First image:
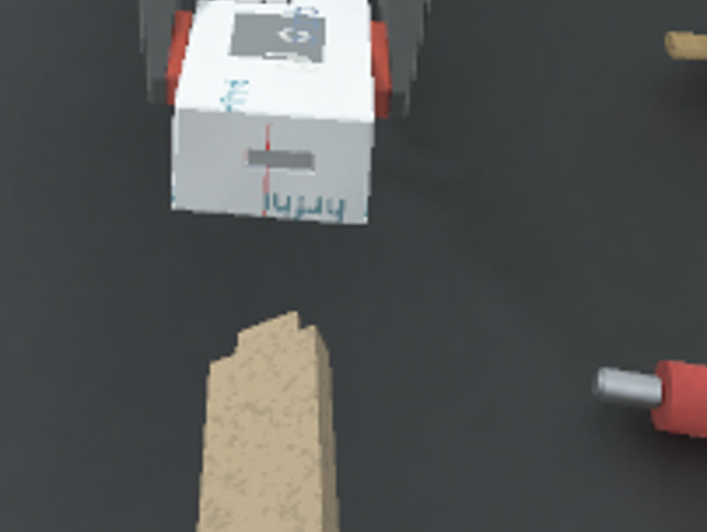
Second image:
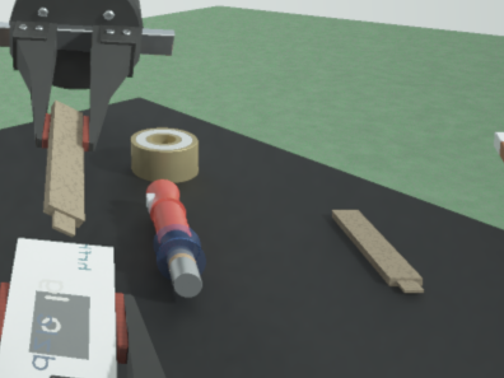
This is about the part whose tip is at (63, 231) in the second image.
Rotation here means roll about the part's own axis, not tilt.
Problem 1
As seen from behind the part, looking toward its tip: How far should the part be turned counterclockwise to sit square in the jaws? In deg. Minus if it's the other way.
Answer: -27
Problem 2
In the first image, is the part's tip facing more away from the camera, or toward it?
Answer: Away
